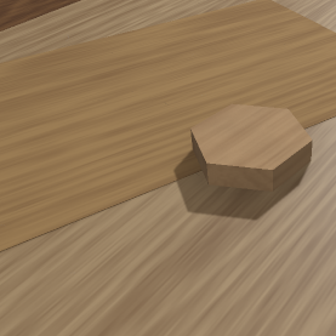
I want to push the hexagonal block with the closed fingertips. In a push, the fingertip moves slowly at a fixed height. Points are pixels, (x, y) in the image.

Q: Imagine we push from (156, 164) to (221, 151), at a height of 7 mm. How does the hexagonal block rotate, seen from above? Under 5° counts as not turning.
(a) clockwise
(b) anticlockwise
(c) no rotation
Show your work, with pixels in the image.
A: In the image, it goes mostly right.
The center of mass is at (250, 144).
The push's line passes through the center of mass.
Pushing right, through the center of mass, slides it with almost no turn.
Answer: c
